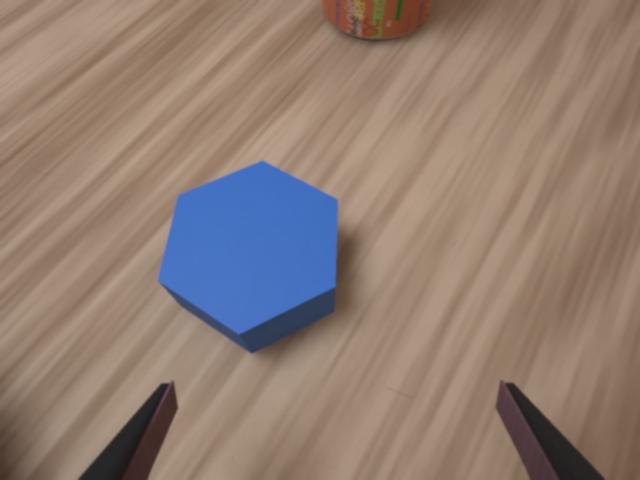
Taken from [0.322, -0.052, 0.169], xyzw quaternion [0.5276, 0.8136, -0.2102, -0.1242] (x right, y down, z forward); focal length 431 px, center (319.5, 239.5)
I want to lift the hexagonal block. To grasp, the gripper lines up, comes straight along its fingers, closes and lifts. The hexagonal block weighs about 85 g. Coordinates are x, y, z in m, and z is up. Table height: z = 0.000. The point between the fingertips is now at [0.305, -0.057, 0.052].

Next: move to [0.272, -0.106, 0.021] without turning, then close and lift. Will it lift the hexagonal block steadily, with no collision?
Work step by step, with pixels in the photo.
Open fingertips: [142, 266] and [362, 265]
Their height above the table: 0.021 m
Way in: clear.
The fingers overlap it by 0.014 m from their tips.
Width at the pads: 0.063 m
Once gripped, the pads press on it head-on.
Weight: about 85 g
Center of mass: [257, 254]
The pads can hold that.
Answer: Yes.

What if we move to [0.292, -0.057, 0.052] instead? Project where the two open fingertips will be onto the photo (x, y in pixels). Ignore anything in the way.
[202, 348] and [509, 347]

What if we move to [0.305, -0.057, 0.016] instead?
[209, 411] and [460, 411]

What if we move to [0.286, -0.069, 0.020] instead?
[206, 339] and [445, 338]
